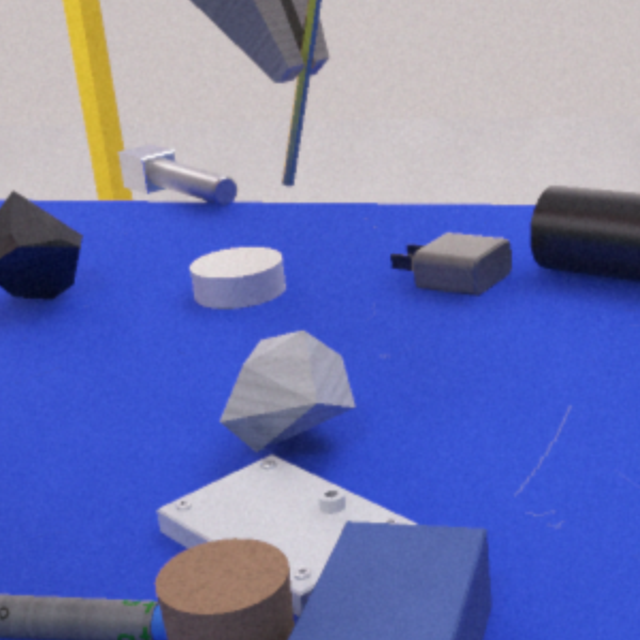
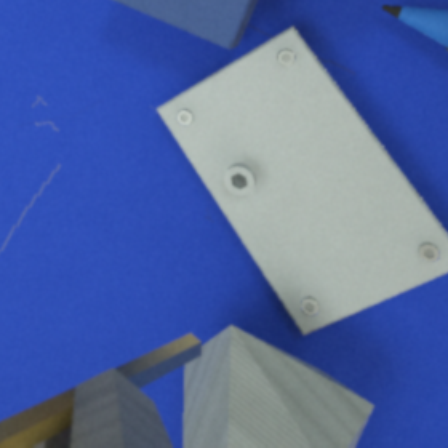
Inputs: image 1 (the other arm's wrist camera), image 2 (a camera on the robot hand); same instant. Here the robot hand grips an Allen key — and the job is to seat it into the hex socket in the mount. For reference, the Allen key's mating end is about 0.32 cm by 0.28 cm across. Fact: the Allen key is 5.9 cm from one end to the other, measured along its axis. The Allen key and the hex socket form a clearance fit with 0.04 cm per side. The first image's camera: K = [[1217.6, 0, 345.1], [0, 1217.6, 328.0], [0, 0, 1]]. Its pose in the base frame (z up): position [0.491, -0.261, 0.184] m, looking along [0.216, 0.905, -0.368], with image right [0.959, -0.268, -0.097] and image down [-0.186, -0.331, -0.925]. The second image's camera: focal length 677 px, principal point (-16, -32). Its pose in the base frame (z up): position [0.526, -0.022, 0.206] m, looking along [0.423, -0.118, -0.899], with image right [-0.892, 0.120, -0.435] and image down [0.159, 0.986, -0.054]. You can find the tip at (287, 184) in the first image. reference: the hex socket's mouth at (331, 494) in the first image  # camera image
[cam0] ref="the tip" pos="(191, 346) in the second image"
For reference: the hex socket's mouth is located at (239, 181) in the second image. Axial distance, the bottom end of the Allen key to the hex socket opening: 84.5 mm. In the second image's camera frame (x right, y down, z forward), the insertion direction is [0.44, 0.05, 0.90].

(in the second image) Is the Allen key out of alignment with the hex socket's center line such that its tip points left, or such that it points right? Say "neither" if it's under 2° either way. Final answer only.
right

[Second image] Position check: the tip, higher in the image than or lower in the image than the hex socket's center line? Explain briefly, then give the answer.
Tip at (191, 346), hex socket at (239, 181)
Gap along the axis ≈ 84.5 mm
Pushed straight in, it lands at (246, 192)
Its miss has a component of 10.2 px down in the image
Scale that way ≈ 4.13 px/mm
Offset = 10.2 / 4.13 = 2.5 mm
Answer: lower

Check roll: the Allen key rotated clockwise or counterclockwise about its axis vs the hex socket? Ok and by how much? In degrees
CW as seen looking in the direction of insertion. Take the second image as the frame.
Can't tell exactly from this view: probably between 17° clockwise and 11° counterclockwise. I'd look again from closer, or from another side.

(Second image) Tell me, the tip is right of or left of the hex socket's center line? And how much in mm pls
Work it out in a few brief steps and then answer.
Tip at (191, 346), hex socket at (239, 181)
Gap along the axis ≈ 84.5 mm
Pushed straight in, it lands at (246, 192)
Its miss has a component of 7.5 px right
Scale that way ≈ 4.36 px/mm
Offset = 7.5 / 4.36 = 1.7 mm
Answer: right, 1.7 mm

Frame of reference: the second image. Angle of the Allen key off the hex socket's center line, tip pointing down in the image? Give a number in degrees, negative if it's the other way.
10

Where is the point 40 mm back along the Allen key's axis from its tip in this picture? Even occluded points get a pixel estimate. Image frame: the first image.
(311, 22)

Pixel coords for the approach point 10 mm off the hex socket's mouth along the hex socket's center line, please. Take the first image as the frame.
(327, 460)

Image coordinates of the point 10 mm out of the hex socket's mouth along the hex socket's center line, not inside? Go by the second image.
(235, 191)

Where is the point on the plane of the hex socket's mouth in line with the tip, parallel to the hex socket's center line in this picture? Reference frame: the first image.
(323, 490)
